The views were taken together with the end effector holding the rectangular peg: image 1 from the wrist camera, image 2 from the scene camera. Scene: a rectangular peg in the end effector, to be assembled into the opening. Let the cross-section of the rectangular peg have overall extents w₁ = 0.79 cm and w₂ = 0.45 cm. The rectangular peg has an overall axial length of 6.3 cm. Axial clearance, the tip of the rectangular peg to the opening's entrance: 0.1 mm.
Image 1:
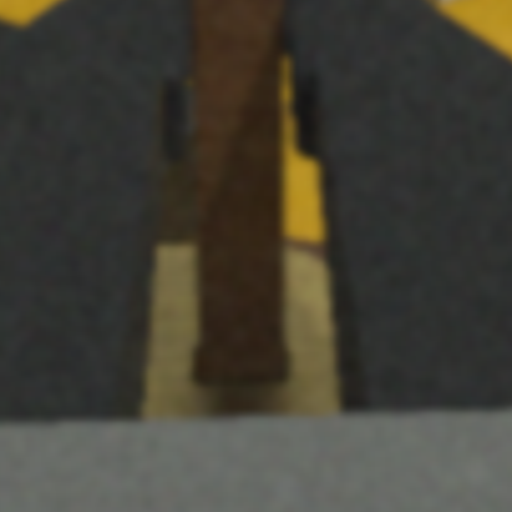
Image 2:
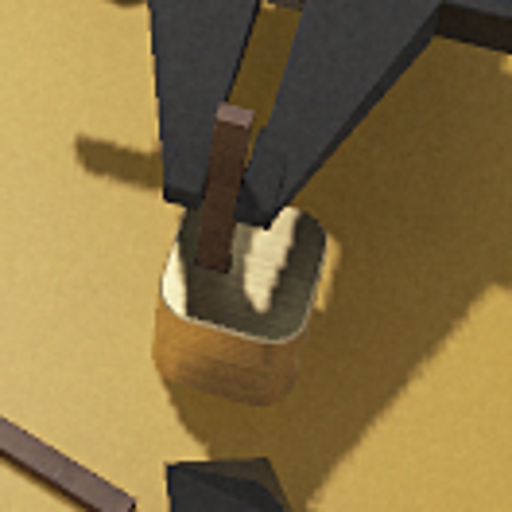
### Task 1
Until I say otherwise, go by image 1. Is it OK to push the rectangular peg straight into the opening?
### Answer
Yes. It's lined up and straight, so slide it straight in.
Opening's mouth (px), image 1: (241, 362)
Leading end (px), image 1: (241, 360)
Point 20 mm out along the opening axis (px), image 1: (239, 160)
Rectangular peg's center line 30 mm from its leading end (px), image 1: (239, 53)
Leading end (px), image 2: (213, 259)
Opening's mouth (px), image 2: (213, 259)
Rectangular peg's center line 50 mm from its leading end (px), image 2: (230, 145)
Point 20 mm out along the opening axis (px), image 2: (220, 215)
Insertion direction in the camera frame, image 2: [0.07, 0.60, 0.80]
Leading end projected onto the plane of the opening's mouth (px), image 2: (213, 259)
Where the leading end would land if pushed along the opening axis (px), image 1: (241, 362)
